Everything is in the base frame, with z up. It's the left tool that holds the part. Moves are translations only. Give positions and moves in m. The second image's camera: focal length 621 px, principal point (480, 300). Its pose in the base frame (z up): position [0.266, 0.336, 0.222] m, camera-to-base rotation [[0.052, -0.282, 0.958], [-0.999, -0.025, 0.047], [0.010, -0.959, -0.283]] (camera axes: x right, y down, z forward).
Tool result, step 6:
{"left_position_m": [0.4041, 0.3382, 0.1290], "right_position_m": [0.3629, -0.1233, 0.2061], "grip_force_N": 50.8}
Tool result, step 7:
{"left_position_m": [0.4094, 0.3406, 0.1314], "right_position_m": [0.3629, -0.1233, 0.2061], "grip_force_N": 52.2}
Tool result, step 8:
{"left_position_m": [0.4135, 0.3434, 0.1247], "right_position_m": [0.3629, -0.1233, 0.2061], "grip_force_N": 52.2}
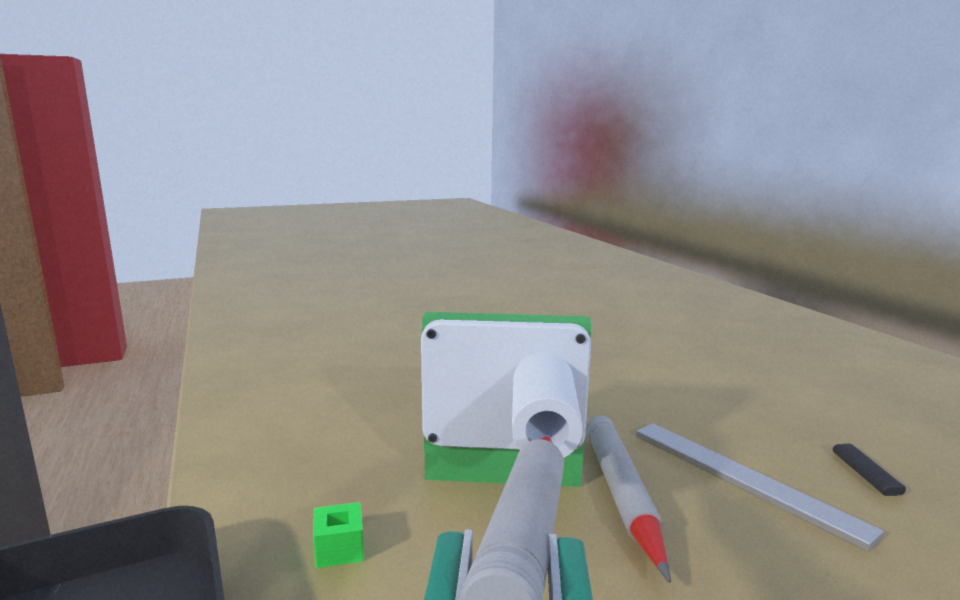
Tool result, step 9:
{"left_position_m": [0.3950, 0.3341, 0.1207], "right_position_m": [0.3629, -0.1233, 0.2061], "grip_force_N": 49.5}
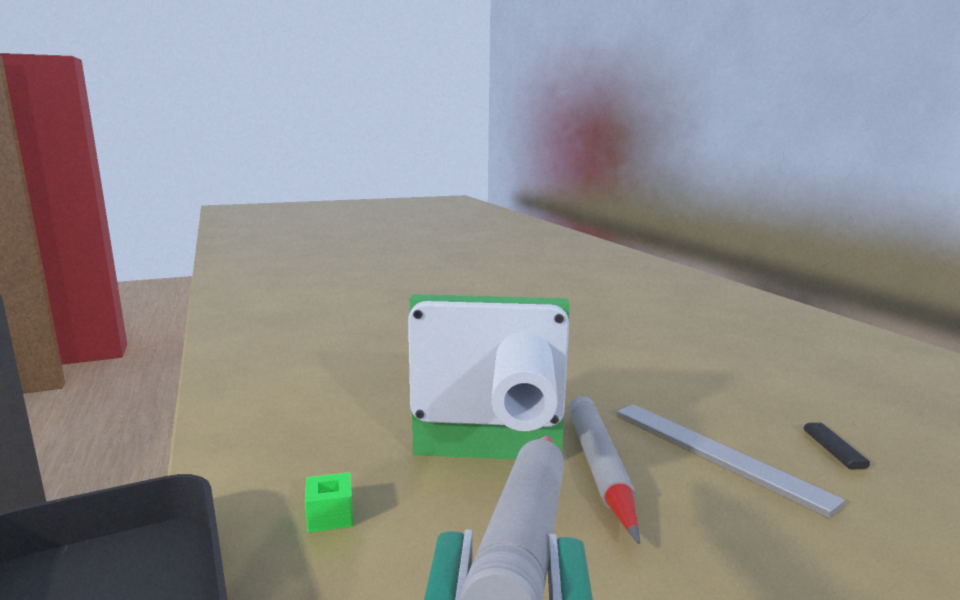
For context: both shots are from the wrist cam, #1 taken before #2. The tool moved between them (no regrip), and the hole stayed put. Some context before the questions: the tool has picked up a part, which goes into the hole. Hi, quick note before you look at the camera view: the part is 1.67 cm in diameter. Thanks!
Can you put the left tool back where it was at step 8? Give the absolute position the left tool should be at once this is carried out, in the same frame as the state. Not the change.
[0.4135, 0.3434, 0.1247]
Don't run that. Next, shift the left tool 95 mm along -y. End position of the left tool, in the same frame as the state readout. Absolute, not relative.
[0.3950, 0.2391, 0.1207]
